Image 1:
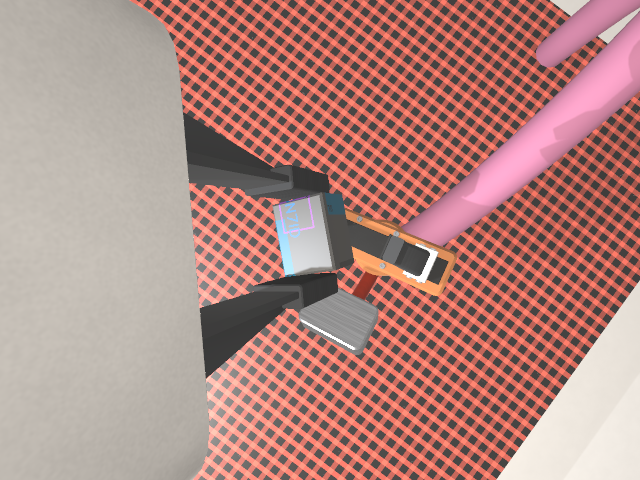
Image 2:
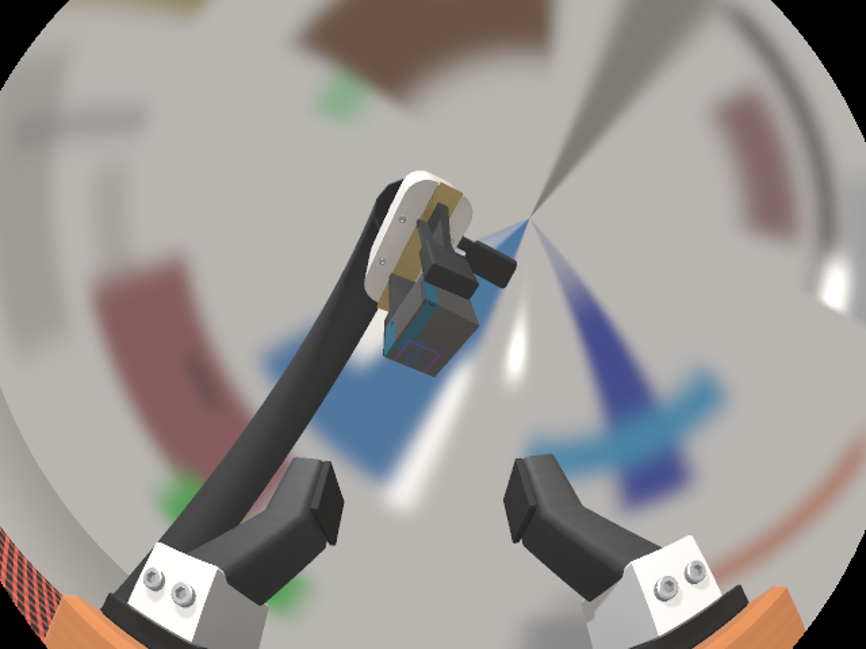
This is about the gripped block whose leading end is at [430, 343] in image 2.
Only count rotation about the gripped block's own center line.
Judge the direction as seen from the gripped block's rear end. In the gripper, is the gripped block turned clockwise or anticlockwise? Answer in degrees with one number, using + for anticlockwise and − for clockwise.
5
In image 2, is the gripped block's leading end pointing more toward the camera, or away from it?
Toward
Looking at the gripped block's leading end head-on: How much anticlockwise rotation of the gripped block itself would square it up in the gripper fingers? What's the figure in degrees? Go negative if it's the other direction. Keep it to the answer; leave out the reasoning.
5
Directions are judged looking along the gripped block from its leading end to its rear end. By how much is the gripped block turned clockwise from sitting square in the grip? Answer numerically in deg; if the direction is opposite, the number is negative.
5
